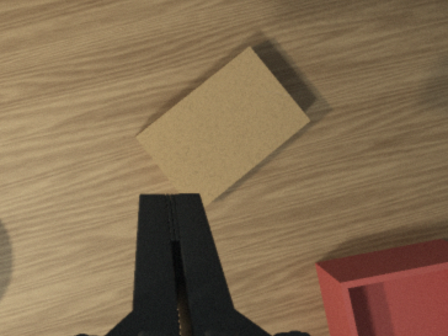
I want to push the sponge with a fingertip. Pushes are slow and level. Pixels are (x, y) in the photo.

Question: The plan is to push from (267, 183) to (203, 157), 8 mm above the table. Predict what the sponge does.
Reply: It slides, and turns clockwise by about 30° (seen from above).

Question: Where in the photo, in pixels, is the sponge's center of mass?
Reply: (219, 128)

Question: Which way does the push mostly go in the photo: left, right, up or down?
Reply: left
